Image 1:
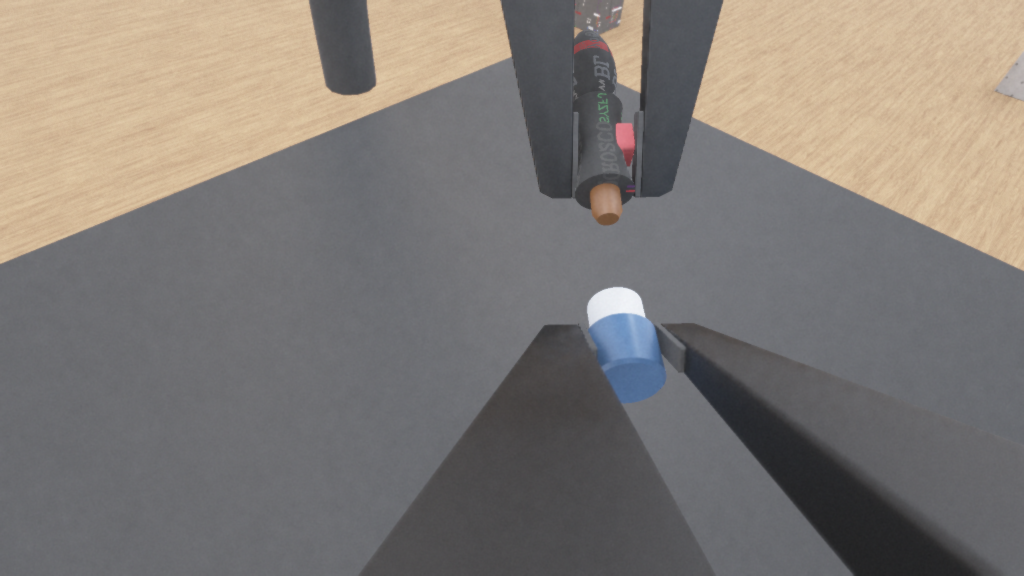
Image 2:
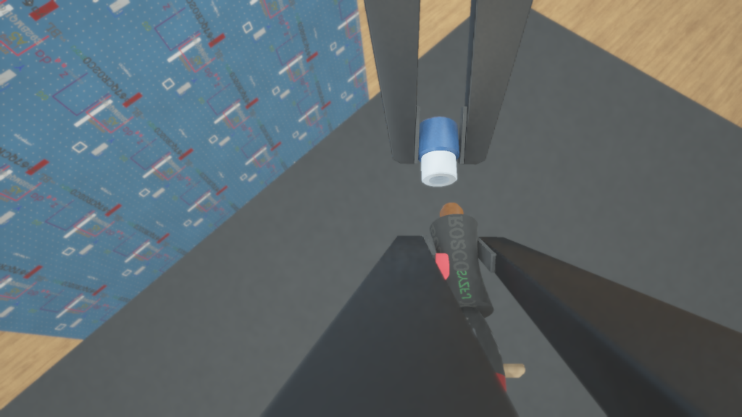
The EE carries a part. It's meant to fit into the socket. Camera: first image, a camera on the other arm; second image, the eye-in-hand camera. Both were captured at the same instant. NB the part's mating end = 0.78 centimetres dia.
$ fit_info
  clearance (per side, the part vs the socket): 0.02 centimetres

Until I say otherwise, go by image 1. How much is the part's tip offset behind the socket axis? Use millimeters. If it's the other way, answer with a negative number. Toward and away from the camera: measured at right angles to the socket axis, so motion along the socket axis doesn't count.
-14.4
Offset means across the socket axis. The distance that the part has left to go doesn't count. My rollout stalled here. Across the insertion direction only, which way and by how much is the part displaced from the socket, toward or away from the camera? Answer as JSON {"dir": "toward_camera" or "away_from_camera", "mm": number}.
{"dir": "toward_camera", "mm": 14.4}
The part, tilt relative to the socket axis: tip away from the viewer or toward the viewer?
away
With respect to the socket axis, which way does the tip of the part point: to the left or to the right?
left
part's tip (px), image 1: (607, 219)
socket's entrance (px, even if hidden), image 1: (614, 305)
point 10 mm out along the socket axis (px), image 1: (608, 278)
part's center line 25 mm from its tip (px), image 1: (599, 145)
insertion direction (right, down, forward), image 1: [0.00, 0.69, -0.72]
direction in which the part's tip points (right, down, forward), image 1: [0.01, 0.88, -0.47]
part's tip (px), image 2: (450, 207)
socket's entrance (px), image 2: (439, 180)
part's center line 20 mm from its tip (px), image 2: (457, 258)
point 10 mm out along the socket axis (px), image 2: (440, 204)
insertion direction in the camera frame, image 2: [0.02, -0.94, 0.33]
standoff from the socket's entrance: 16.5 mm
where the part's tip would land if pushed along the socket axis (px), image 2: (448, 163)
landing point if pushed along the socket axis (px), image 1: (617, 262)
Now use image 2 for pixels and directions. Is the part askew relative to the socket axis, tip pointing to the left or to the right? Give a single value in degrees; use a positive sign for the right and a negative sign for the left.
-4
